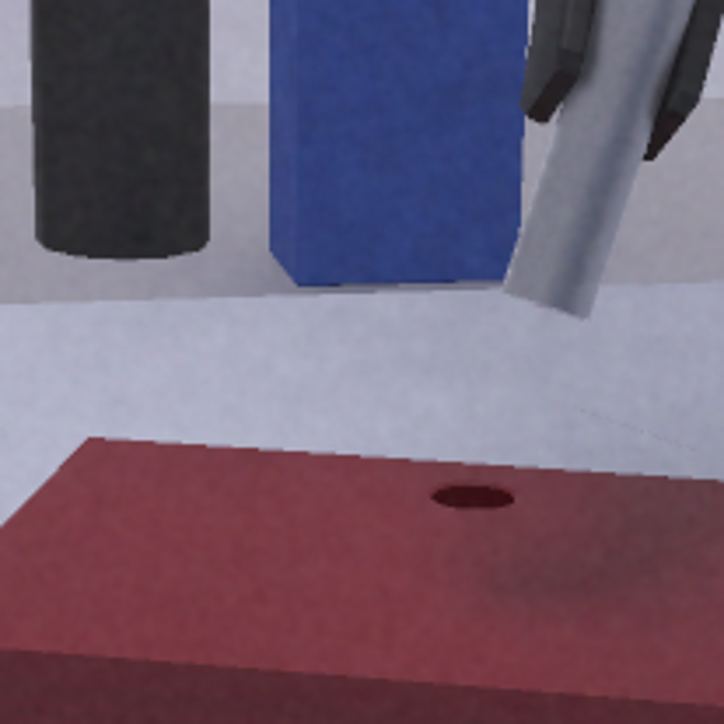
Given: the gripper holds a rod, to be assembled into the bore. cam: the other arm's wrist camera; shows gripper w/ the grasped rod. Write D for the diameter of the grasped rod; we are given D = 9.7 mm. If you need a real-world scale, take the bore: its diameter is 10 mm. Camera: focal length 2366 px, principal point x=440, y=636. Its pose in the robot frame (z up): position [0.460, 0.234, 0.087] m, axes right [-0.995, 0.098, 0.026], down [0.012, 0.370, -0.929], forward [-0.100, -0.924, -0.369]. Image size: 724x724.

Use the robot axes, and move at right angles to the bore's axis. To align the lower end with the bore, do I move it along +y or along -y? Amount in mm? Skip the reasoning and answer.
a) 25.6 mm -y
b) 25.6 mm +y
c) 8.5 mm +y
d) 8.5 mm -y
a

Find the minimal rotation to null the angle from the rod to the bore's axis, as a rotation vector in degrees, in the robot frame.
[-13, 18, 0]

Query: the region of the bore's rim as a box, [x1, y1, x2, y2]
[431, 482, 515, 508]

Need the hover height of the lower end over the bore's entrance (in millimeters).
29.0

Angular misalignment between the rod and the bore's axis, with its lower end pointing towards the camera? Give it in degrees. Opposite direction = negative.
+15.8

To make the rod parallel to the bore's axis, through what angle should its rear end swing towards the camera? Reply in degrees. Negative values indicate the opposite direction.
+15.8

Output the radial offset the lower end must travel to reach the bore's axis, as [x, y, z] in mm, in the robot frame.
[3.7, -25.6, 0.0]

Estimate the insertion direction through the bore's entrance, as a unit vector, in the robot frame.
[0.00, 0.00, -1.00]

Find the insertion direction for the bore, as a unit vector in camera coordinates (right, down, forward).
[-0.03, 0.93, 0.37]

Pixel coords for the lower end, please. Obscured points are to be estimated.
x=544, y=306

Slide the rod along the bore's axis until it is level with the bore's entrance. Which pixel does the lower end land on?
x=533, y=569

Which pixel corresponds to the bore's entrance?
x=473, y=495

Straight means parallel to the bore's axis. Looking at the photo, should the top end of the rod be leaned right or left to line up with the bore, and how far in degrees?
Left, 16.1°

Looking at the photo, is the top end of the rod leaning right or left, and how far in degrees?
Right, 16.1°

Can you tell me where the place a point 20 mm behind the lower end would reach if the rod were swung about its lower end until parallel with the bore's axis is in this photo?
x=553, y=112

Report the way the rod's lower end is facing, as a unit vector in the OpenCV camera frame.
[-0.31, 0.94, 0.10]

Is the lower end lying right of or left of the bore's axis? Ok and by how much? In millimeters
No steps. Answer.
7.1 mm right

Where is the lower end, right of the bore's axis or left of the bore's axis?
right

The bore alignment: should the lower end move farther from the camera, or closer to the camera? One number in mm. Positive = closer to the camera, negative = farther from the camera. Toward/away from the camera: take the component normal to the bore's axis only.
-24.8

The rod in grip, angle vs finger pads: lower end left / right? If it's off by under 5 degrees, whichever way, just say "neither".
neither

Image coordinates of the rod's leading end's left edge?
x=500, y=292

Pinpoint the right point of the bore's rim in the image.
x=515, y=496
